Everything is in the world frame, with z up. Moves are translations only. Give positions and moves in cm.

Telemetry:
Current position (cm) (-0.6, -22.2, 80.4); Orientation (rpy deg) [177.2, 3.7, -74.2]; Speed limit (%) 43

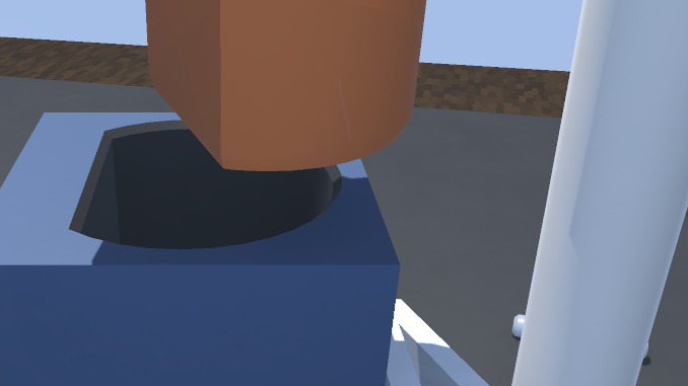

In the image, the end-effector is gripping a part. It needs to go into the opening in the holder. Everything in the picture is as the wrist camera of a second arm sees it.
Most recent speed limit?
43%
